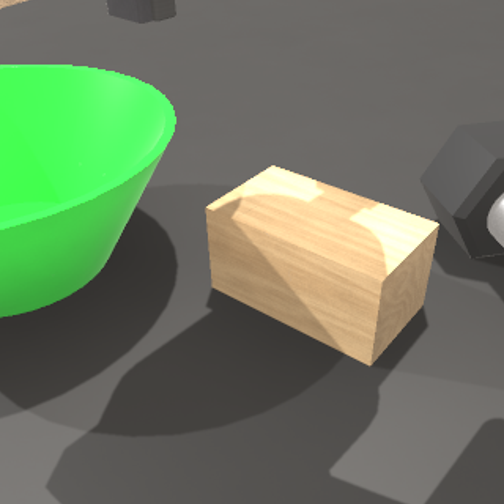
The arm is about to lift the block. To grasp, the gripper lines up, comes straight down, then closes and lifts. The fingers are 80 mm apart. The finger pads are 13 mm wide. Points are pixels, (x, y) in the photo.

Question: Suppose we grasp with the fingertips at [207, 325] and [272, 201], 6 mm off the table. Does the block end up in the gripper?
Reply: Yes
